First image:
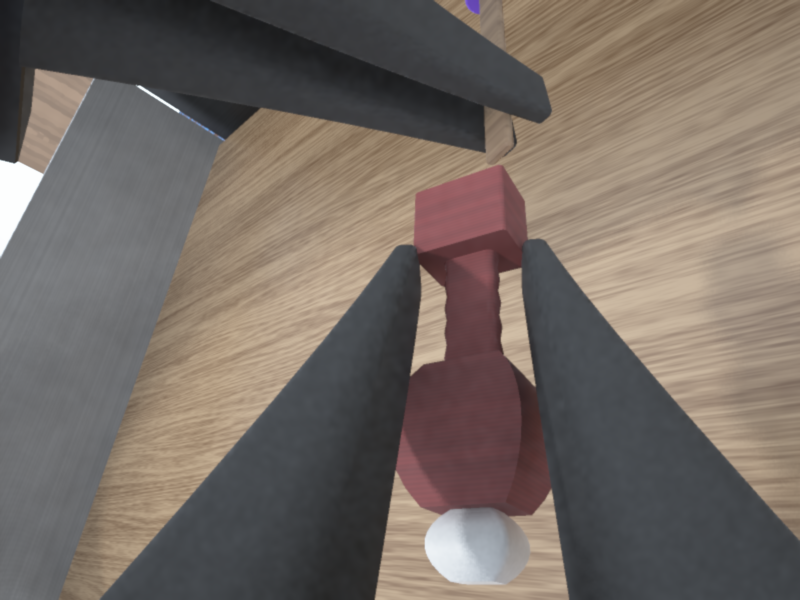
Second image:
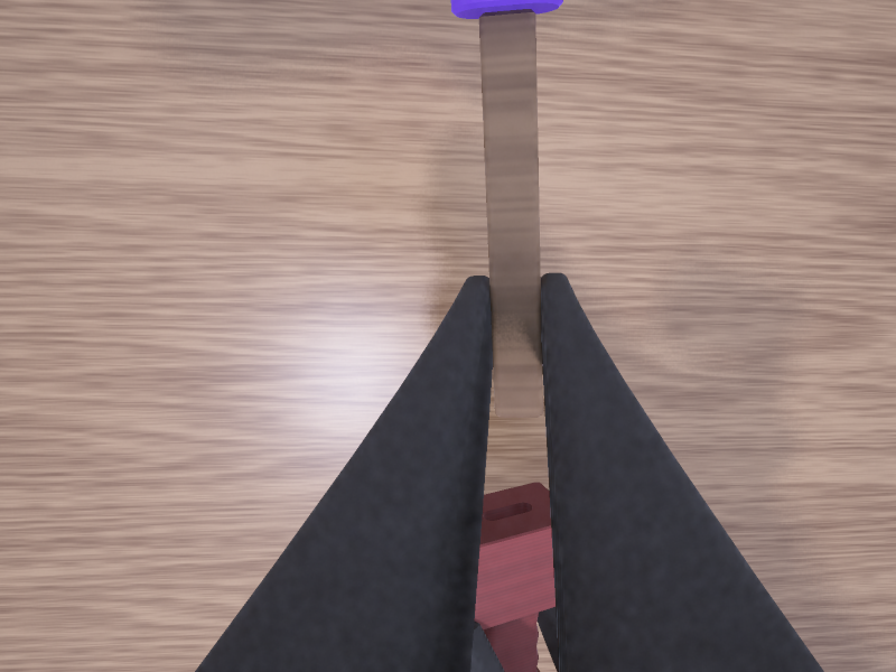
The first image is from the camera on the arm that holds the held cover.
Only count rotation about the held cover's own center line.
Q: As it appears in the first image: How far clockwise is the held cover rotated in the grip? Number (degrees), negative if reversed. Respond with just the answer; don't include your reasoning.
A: -23
